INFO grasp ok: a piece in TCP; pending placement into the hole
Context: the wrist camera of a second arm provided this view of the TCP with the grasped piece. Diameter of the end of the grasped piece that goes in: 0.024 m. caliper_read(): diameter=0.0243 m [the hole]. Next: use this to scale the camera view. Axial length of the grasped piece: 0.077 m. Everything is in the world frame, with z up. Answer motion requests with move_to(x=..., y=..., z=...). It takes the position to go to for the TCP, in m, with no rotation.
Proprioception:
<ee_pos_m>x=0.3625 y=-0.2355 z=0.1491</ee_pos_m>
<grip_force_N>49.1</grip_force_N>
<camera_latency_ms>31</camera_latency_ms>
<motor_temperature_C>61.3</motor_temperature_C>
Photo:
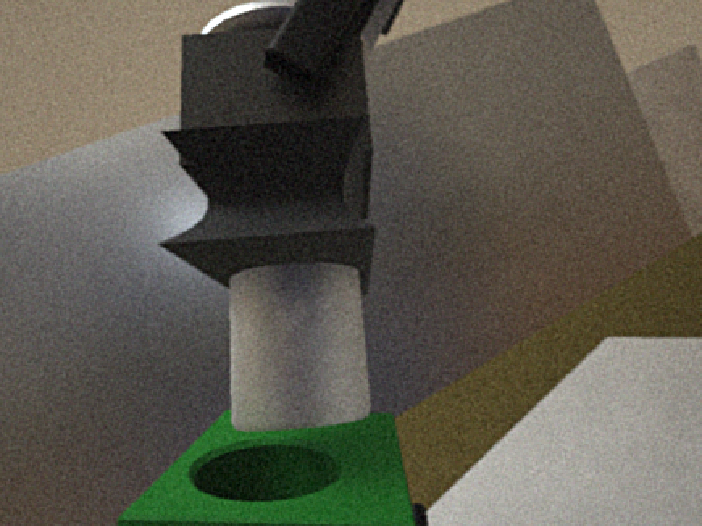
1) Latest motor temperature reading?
61.3 C
